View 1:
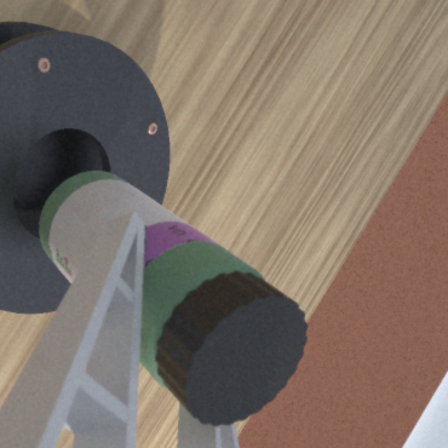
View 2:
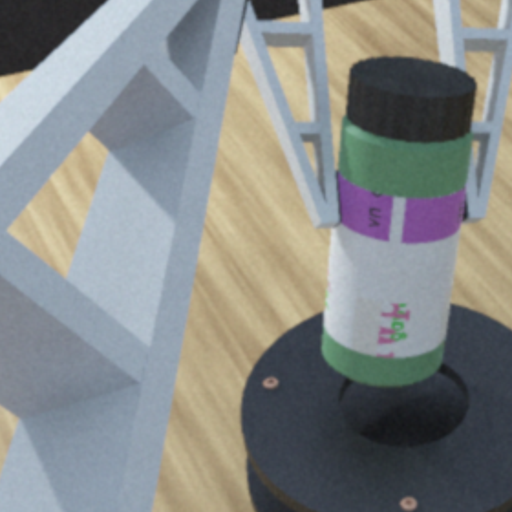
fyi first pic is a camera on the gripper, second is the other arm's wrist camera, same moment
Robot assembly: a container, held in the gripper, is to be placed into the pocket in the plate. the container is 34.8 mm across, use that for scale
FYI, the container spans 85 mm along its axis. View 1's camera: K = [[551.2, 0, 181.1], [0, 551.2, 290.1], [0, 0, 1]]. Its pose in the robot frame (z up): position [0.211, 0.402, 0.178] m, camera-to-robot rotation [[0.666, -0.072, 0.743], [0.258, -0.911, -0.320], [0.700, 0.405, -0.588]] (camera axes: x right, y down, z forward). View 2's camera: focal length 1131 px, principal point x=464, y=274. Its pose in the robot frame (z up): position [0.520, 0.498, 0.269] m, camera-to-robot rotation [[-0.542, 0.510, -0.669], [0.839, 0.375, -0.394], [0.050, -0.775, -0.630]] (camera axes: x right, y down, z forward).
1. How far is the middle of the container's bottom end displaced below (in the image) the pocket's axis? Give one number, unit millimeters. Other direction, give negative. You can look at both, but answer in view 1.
6.3
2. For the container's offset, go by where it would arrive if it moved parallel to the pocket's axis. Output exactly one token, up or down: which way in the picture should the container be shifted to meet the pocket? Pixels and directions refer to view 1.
up
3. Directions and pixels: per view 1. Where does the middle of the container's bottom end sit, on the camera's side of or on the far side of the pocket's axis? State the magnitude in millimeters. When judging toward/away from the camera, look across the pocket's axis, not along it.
far side, 3.9 mm
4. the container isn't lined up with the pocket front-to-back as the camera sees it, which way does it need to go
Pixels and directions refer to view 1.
forward, toward the camera
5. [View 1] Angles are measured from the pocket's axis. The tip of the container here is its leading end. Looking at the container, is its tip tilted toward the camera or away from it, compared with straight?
away
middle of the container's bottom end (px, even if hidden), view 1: x=88, y=221
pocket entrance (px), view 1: x=65, y=187
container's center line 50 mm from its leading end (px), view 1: x=166, y=290
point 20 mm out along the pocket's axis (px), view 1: x=102, y=205
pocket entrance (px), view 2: x=404, y=398
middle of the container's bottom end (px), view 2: x=381, y=357
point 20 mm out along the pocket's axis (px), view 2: x=405, y=348
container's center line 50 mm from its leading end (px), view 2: x=399, y=200
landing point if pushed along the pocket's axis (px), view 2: x=381, y=390
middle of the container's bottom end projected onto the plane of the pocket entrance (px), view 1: x=64, y=207
